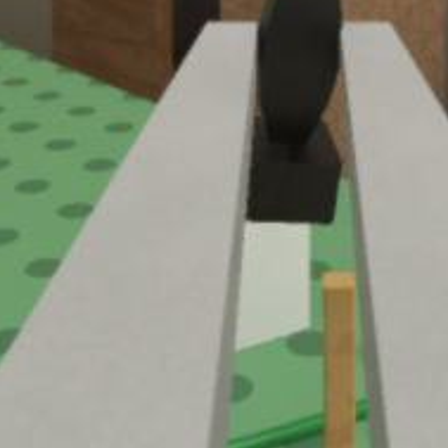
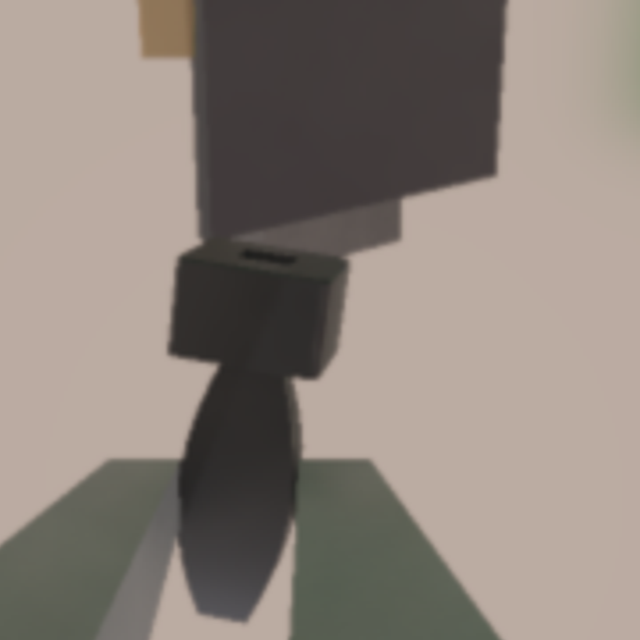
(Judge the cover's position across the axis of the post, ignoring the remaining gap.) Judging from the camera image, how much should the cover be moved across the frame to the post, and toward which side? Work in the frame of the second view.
9 mm toward the left

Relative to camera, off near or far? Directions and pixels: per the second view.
Near

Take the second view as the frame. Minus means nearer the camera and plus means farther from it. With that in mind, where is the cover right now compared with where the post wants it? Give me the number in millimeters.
-10 mm

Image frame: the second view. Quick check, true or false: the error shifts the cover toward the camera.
True

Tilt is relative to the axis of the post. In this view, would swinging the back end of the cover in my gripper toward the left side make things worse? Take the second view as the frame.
Yes

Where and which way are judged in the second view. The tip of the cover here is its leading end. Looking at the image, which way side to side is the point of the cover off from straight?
Right

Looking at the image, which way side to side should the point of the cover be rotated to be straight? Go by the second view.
Left

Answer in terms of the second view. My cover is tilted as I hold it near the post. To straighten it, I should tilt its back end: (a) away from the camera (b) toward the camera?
a
